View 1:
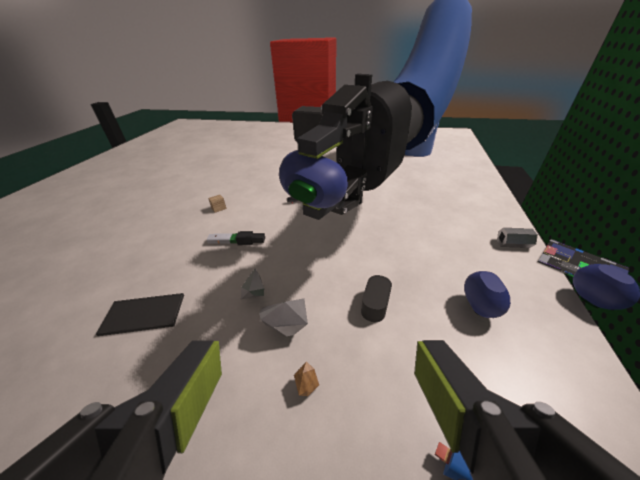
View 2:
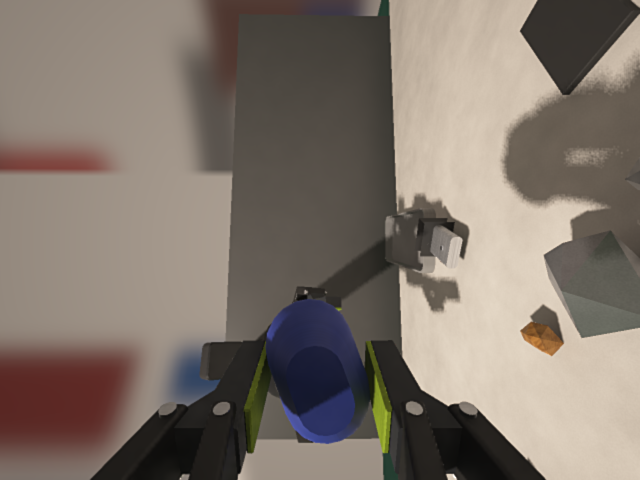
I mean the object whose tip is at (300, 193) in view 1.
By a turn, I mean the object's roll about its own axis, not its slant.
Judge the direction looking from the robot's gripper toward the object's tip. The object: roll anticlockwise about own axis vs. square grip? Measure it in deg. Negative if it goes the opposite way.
20

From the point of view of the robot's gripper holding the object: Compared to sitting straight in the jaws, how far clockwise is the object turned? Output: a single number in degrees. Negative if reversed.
-20
